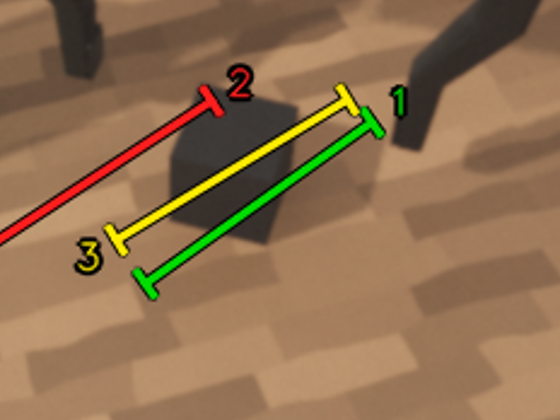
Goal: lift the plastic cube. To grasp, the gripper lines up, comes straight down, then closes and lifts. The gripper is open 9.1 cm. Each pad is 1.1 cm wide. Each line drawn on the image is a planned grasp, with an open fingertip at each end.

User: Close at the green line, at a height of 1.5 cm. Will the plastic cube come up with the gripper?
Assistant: No
